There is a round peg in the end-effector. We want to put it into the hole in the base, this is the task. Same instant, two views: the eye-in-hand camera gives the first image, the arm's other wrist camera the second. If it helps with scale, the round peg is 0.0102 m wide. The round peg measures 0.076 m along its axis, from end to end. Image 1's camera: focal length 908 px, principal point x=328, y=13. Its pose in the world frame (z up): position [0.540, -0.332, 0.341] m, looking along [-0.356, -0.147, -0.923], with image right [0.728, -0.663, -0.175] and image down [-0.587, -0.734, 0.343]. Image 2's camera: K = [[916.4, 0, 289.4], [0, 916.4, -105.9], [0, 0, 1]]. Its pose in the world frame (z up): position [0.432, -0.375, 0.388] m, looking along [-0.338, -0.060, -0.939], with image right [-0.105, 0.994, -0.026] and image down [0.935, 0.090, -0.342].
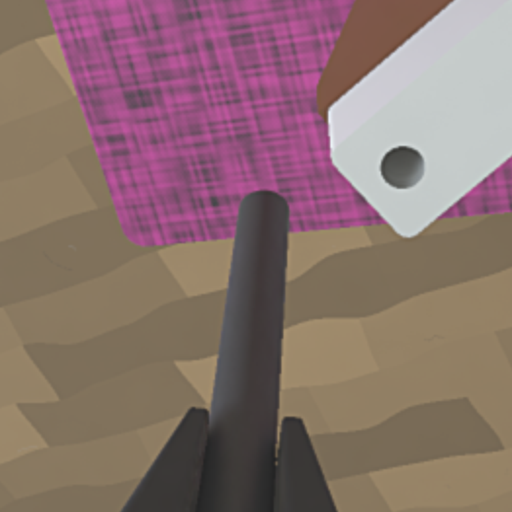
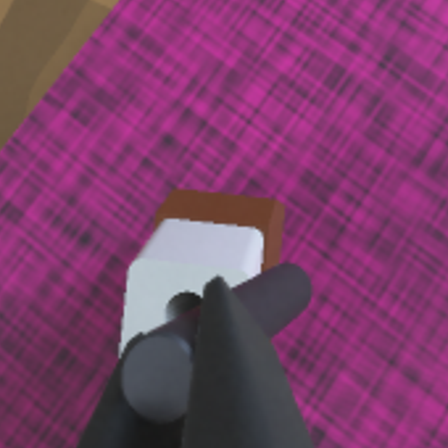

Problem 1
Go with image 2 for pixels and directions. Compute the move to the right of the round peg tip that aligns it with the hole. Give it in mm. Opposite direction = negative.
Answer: -18.9

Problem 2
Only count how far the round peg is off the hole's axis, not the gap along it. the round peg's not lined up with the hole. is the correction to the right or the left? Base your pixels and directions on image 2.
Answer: to the left
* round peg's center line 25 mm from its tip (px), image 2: x=257, y=309

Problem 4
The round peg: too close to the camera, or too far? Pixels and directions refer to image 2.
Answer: Too close

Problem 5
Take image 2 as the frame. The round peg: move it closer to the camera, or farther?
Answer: Farther
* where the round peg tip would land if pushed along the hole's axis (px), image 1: x=271, y=151
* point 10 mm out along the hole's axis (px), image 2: x=179, y=331
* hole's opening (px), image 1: x=402, y=167
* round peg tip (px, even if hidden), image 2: x=287, y=289
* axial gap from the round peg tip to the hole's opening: 35.4 mm
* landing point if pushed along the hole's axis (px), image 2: x=295, y=237
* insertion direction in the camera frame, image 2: [0.05, 0.08, 1.00]
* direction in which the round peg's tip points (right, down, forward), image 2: [0.20, 0.27, 0.94]
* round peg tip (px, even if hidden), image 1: x=264, y=209

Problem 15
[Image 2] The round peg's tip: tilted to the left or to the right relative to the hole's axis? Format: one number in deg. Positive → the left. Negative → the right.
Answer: -12

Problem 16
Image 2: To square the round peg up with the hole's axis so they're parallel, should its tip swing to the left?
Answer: yes
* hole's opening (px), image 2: x=187, y=315

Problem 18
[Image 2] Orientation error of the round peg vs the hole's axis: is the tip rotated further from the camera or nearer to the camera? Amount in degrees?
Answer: 8° further

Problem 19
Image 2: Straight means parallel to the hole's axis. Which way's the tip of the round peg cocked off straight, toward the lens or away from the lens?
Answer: Away
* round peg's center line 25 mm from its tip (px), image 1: x=255, y=296
